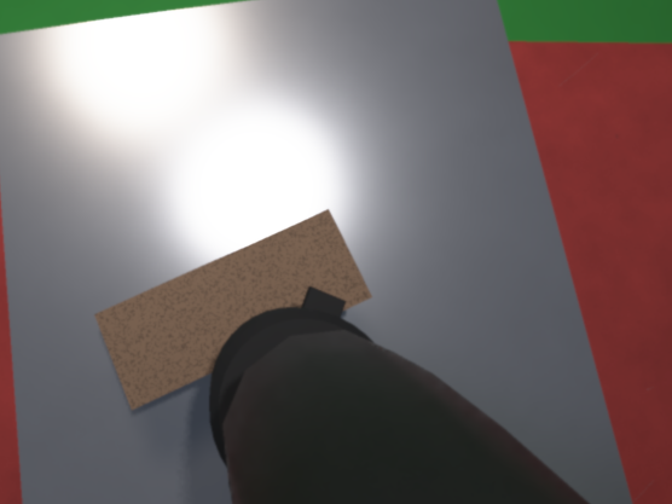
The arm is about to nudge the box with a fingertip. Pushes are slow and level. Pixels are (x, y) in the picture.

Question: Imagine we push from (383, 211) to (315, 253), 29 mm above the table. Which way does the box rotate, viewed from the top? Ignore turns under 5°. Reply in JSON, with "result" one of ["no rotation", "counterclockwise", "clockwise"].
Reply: {"result": "no rotation"}
